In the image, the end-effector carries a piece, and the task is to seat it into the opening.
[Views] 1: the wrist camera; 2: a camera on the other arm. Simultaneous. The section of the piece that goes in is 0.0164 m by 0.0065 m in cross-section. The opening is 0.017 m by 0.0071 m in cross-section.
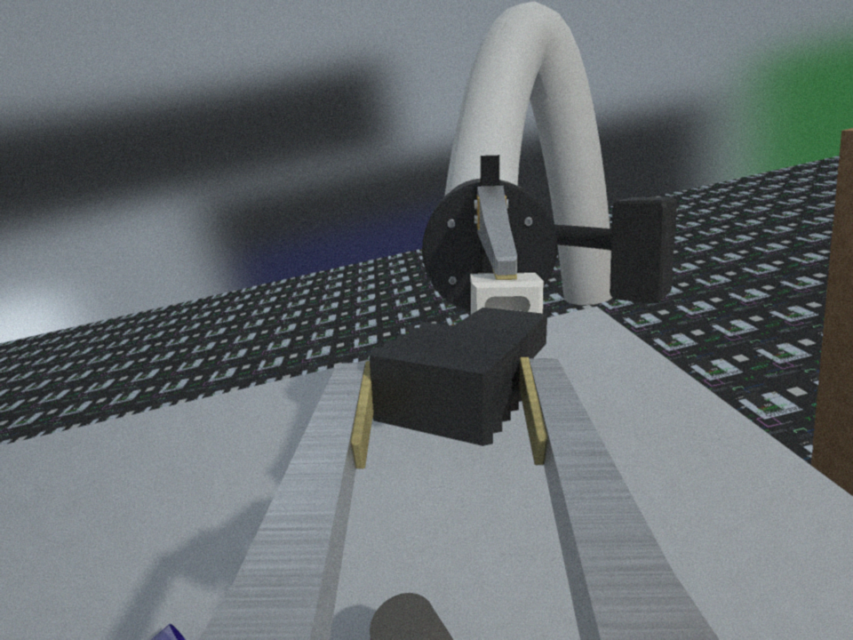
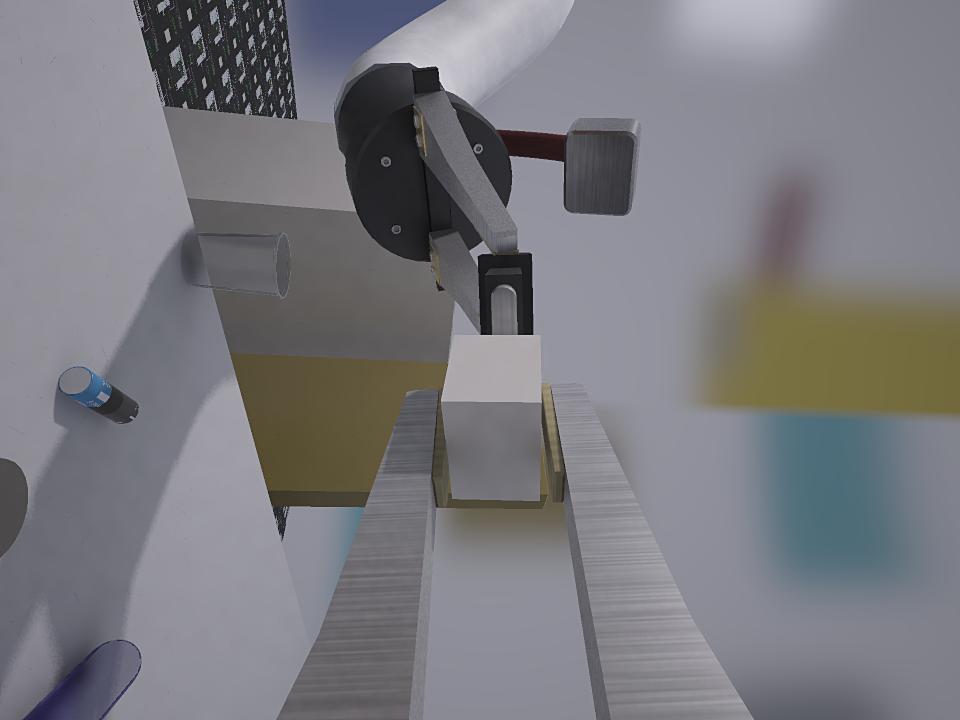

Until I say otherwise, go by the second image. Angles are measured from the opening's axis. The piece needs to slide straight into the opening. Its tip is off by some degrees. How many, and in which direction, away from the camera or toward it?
24 degrees, toward the camera.
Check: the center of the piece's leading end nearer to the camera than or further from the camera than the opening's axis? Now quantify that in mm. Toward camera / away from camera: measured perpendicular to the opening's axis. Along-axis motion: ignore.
nearer, 2 mm
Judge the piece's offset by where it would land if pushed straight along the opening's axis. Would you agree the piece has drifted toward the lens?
Yes
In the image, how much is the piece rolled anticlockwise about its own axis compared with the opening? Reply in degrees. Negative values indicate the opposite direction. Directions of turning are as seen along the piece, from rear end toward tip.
-1
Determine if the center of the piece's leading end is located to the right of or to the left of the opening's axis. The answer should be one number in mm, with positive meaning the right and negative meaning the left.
0
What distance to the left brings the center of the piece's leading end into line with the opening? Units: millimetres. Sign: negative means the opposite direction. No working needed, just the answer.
0
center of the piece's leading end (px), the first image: [520, 319]
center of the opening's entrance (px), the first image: [507, 305]
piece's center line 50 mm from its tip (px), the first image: [457, 371]
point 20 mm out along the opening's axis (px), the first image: [512, 318]
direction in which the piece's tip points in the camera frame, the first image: [0.45, -0.25, 0.86]
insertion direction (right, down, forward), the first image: [0.05, -0.23, 0.97]
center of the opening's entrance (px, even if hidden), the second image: [500, 380]
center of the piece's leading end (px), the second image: [504, 318]
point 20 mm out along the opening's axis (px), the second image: [504, 330]
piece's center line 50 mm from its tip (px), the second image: [506, 298]
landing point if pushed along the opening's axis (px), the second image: [500, 372]
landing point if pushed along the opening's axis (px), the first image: [513, 305]
